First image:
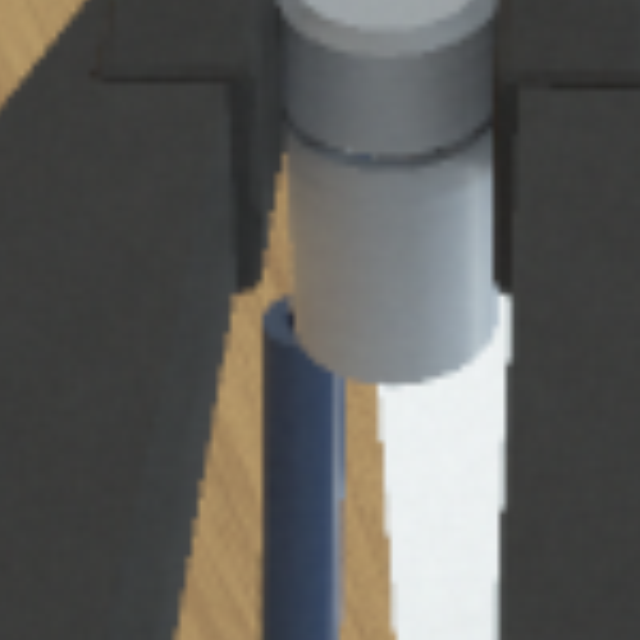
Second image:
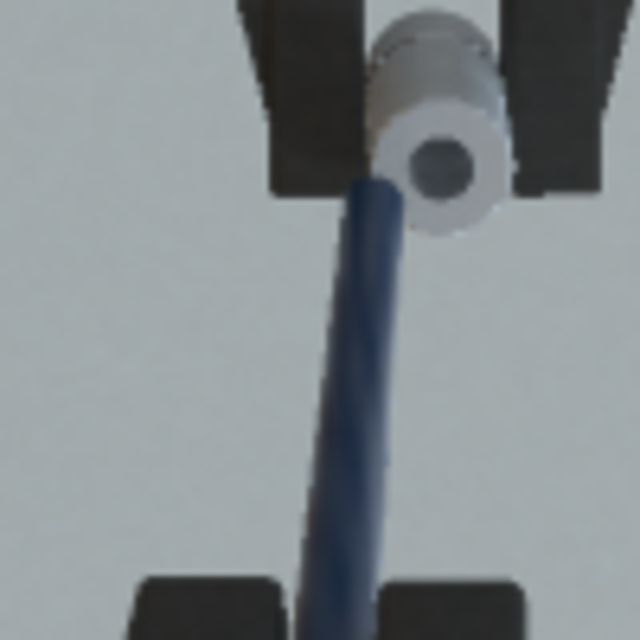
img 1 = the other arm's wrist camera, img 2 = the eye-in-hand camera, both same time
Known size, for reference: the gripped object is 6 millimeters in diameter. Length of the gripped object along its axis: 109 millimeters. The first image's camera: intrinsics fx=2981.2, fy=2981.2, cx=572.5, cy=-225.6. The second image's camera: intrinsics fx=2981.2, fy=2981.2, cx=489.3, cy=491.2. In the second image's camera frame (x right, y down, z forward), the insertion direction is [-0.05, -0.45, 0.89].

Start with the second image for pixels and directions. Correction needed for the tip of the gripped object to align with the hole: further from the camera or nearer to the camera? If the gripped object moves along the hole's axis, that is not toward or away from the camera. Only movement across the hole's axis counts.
Nearer

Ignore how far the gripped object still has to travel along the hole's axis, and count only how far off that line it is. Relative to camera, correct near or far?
Near

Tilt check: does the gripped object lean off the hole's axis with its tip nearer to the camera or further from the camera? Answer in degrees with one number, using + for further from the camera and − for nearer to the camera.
2

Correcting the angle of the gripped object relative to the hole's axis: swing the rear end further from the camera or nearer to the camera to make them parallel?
Further

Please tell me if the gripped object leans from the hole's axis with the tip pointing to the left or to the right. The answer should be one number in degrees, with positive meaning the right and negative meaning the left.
2

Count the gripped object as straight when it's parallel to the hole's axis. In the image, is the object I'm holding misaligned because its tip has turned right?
Yes

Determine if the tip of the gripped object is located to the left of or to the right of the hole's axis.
Left

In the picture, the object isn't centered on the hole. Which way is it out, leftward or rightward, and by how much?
Leftward, 7 mm
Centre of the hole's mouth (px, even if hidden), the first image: [396, 318]
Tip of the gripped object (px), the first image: [305, 319]
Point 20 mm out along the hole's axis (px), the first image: [401, 528]
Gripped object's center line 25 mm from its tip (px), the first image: [301, 583]
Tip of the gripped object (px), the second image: [373, 205]
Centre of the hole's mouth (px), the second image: [441, 169]
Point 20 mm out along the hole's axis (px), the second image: [448, 248]
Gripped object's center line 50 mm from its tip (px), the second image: [355, 411]
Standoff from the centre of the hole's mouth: 3 mm
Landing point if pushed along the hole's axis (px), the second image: [373, 195]
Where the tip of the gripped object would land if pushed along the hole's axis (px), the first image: [304, 291]

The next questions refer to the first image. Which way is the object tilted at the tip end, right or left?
Right

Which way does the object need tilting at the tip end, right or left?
Left
